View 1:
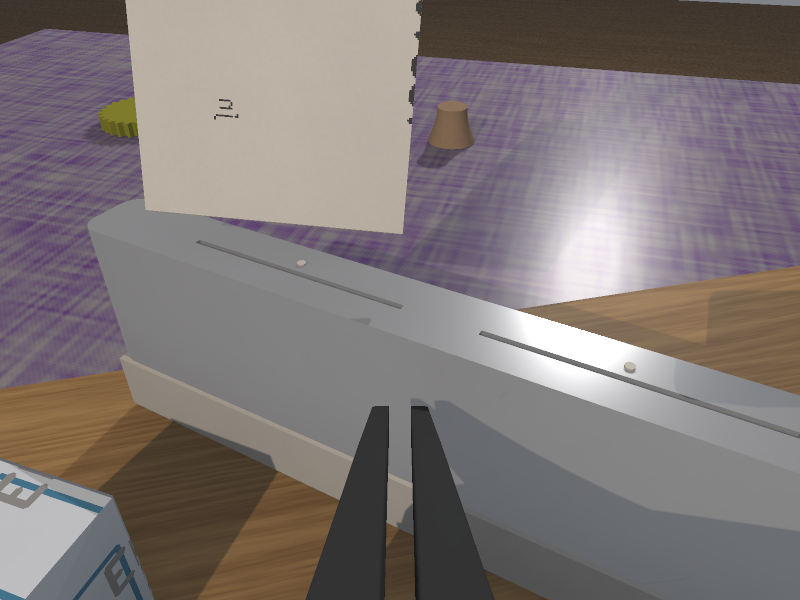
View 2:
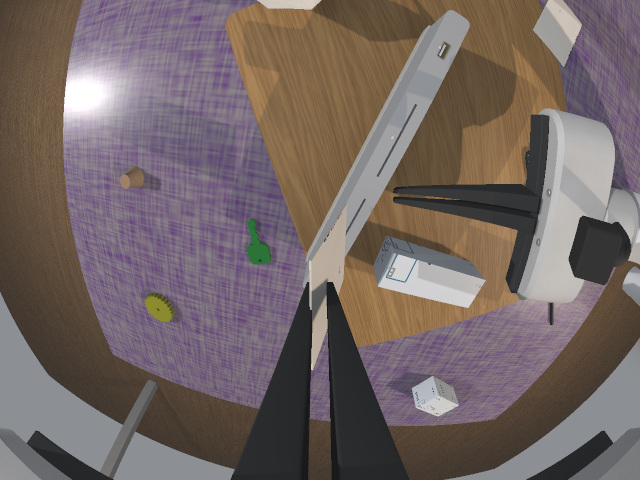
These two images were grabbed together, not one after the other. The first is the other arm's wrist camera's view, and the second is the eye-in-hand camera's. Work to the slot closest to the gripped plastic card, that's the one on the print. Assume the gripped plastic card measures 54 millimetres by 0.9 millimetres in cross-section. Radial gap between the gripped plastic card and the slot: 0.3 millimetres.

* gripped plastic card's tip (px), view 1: (274, 222)
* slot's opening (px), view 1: (292, 271)
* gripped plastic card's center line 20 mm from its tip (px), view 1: (273, 125)
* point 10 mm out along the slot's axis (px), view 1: (287, 231)
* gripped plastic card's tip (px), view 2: (344, 243)
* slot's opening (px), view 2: (346, 232)
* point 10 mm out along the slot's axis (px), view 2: (346, 238)
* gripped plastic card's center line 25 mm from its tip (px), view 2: (338, 258)
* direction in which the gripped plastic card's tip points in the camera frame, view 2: [0.23, -0.35, 0.91]
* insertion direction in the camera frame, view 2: [0.06, -0.43, 0.90]
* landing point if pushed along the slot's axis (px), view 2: (344, 236)
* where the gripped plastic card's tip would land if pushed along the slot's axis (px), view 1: (280, 267)
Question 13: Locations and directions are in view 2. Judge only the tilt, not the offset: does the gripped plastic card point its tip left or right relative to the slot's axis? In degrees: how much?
9° right
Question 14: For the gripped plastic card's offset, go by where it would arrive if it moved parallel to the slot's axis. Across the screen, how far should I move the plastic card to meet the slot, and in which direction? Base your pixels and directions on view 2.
2 mm to the right
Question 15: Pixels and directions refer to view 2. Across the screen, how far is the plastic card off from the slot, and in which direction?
2 mm to the left
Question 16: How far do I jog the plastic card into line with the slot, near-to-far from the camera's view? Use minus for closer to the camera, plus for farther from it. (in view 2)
-3 mm
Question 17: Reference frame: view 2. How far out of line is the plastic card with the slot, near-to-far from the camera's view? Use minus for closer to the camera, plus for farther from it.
+3 mm
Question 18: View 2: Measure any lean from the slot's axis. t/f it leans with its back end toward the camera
true
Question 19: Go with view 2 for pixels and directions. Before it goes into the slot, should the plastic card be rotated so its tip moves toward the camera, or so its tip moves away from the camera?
It should be rotated so its tip moves toward the camera.
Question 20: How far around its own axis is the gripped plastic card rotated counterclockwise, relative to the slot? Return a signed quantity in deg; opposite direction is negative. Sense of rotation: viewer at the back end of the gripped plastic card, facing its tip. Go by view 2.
+25
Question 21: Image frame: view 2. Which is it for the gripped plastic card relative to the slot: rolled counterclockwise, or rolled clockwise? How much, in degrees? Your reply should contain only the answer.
25° counterclockwise
